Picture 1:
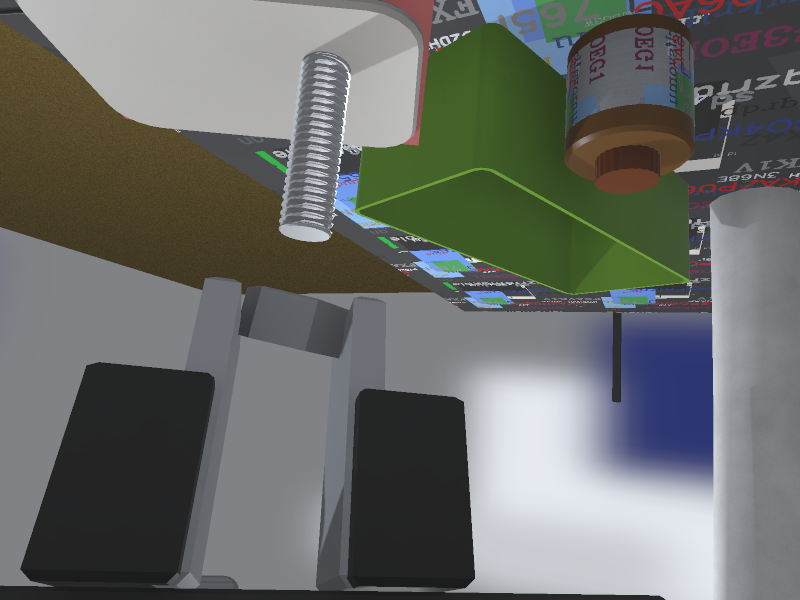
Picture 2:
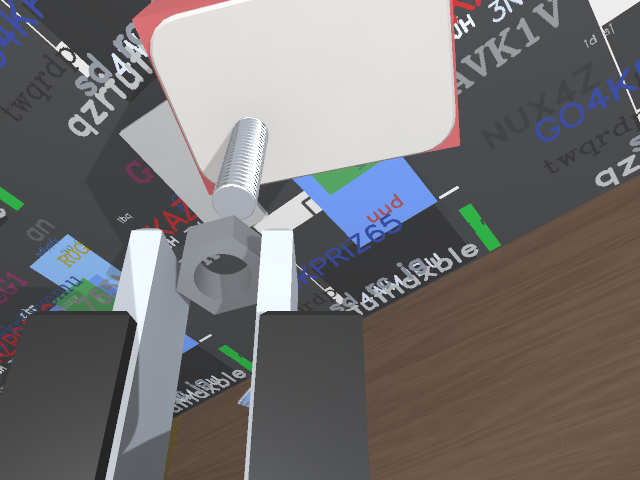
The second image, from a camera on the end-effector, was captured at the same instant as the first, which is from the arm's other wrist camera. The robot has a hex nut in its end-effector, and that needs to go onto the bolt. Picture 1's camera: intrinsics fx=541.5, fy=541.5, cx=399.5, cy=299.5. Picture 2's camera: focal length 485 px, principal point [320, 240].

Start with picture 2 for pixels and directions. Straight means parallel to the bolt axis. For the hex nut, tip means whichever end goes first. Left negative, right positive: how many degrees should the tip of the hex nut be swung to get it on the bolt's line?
5°

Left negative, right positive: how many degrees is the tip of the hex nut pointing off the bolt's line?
-5°

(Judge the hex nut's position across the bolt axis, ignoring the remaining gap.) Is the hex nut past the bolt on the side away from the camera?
Yes

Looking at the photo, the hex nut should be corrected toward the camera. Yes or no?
Yes

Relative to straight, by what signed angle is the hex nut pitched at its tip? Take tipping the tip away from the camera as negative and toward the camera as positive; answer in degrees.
-8°

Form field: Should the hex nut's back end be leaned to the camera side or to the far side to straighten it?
The back end should be leaned 8° to the far side.

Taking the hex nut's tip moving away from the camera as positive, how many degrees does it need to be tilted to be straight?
-8°

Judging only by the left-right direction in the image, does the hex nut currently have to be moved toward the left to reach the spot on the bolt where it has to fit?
Yes

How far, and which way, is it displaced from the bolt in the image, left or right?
1 mm right
